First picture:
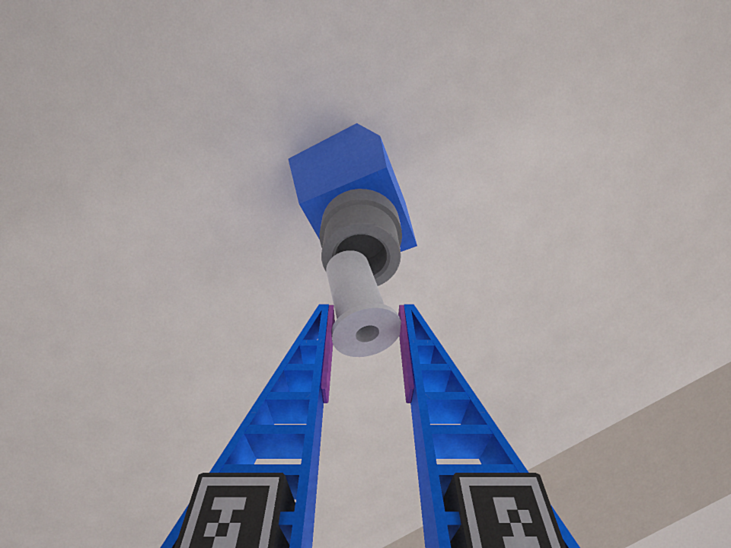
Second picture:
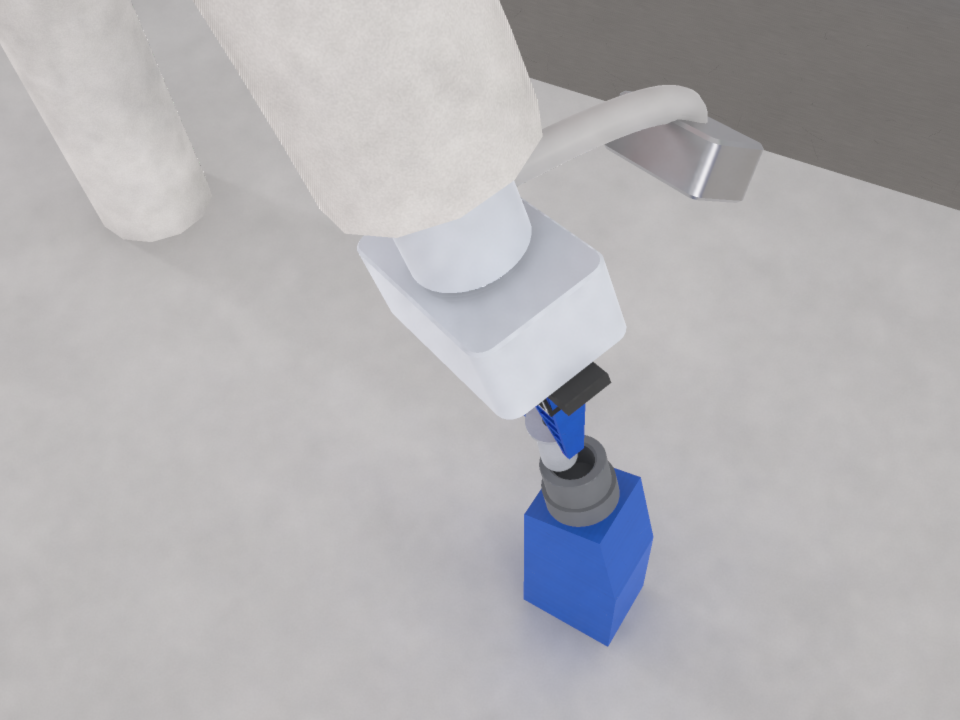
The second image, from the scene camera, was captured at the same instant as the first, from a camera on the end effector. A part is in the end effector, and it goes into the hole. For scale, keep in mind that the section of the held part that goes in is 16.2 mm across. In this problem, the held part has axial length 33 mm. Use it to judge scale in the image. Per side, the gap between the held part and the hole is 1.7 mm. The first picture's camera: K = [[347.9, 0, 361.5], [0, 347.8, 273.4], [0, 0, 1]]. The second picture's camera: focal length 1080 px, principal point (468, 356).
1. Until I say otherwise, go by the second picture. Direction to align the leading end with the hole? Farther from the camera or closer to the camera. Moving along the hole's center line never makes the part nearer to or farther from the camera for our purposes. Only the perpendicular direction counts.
closer
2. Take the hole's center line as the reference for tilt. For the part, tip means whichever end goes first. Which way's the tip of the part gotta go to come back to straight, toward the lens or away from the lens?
Toward
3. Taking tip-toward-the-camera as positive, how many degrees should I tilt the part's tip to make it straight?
12 degrees
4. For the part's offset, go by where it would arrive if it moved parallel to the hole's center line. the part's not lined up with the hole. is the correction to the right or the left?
to the right
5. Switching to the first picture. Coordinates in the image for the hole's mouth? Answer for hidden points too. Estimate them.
(361, 258)
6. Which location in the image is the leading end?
(347, 268)
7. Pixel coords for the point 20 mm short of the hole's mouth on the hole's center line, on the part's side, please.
(361, 291)
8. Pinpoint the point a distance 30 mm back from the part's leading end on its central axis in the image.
(365, 326)
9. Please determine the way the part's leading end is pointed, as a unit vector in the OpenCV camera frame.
[-0.21, -0.62, 0.76]
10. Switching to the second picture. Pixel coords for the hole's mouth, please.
(572, 460)
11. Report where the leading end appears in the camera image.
(559, 454)
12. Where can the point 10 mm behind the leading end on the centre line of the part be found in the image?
(556, 444)
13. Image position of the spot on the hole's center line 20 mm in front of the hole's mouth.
(564, 431)
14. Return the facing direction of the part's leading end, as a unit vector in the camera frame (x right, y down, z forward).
[0.17, 0.53, 0.83]
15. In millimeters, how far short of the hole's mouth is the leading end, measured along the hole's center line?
1.8 mm
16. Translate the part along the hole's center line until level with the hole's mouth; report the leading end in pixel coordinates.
(560, 457)
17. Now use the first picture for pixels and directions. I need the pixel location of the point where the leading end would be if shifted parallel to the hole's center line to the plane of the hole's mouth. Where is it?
(347, 265)
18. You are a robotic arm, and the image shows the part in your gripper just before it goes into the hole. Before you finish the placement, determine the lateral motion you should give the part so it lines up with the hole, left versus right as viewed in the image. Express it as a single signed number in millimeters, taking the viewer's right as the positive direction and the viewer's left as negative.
+5.1 mm
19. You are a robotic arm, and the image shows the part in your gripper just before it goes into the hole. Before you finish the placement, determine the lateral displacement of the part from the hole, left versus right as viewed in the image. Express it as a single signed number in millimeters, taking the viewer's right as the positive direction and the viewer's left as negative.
-5.1 mm
